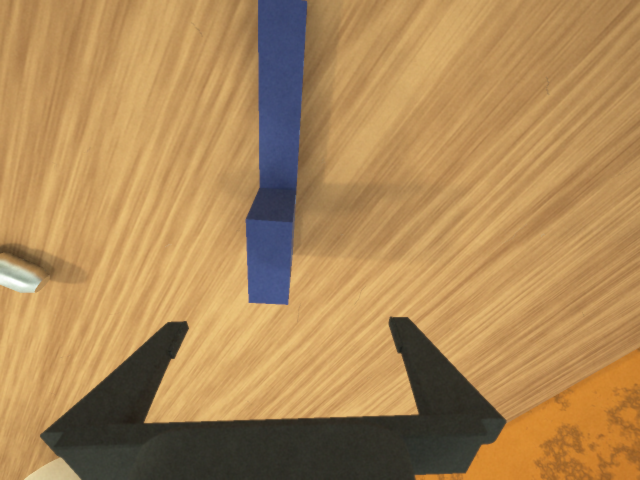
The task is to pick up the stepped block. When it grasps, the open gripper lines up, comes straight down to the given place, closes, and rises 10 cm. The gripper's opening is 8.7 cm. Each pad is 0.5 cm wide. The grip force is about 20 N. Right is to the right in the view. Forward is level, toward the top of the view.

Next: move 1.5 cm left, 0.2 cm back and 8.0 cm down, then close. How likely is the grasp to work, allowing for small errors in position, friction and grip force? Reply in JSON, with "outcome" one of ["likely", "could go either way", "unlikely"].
{"outcome": "likely"}

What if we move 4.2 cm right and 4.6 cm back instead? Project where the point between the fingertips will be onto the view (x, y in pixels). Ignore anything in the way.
(376, 384)

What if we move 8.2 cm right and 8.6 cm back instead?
(436, 424)

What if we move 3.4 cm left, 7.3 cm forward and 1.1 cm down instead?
(179, 143)
